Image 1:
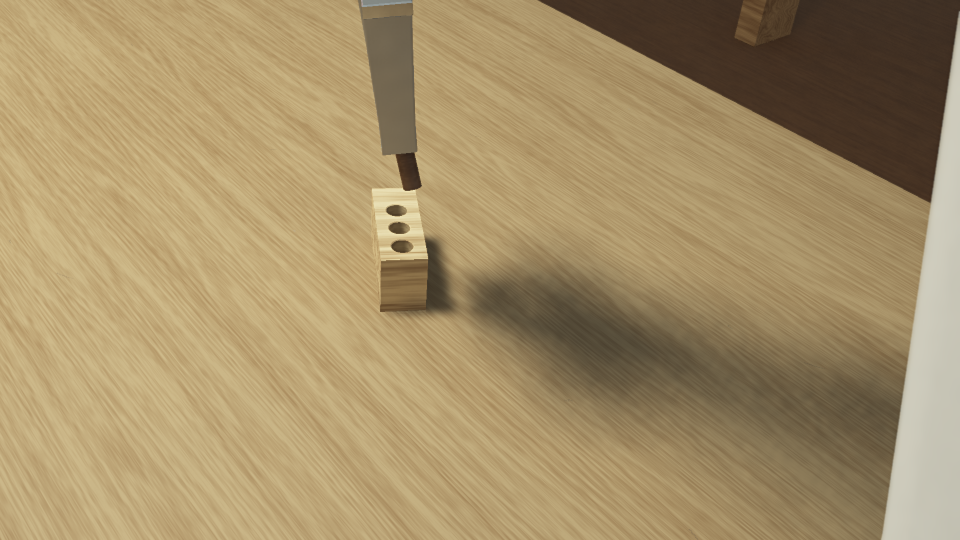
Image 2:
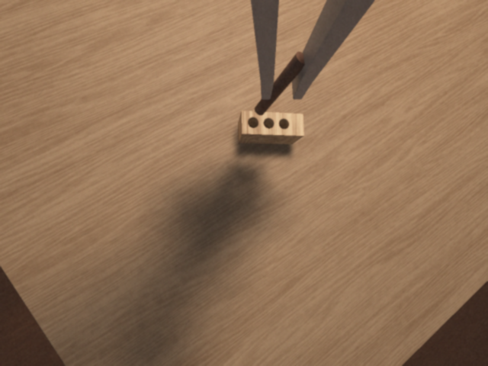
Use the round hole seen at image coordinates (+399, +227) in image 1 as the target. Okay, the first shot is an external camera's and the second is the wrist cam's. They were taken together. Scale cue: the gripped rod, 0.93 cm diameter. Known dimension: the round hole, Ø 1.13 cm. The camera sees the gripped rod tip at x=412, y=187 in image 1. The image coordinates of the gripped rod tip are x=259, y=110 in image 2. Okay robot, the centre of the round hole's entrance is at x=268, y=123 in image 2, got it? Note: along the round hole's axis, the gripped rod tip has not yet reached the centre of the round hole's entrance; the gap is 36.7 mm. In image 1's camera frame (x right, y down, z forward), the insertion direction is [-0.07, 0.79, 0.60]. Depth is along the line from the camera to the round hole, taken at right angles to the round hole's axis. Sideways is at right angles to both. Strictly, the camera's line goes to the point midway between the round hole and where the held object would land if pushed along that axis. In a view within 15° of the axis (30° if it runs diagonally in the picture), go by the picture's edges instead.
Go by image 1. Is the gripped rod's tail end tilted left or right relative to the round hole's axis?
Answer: left
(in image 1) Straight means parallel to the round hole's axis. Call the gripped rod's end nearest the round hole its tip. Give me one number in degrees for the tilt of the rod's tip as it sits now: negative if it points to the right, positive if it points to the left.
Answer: -14°
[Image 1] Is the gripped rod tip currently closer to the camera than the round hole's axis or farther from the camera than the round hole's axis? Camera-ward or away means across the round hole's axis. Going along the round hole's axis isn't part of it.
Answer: closer
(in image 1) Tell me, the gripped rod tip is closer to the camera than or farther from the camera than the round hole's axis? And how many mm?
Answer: closer, 18 mm
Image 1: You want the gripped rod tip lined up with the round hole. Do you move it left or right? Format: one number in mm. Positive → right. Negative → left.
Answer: -6
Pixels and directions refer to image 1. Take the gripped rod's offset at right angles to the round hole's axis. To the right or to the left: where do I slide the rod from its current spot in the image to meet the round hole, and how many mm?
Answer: To the left, 6 mm
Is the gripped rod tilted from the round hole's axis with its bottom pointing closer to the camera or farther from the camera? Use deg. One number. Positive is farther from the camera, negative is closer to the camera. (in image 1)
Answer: -16
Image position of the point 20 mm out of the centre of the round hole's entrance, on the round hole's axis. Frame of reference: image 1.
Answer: x=400, y=195
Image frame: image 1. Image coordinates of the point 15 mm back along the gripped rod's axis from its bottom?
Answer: x=406, y=158
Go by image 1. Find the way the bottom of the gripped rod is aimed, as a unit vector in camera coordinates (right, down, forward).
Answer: [0.19, 0.91, 0.37]
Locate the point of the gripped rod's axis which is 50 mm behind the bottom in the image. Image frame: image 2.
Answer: x=296, y=64
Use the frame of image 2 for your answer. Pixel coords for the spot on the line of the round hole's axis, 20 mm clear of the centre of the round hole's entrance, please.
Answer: x=274, y=115
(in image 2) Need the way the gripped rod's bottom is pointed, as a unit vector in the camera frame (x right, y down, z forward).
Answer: [-0.45, 0.29, 0.85]
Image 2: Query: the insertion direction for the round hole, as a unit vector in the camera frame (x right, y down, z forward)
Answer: [-0.18, 0.08, 0.98]
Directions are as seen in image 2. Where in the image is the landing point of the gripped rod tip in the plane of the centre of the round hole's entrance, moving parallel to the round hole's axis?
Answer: x=251, y=126
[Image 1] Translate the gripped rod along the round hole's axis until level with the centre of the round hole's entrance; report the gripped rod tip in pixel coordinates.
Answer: x=410, y=247
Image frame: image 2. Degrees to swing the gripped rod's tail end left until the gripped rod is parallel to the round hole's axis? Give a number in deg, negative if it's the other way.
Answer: 8
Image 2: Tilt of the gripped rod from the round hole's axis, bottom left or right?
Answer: left
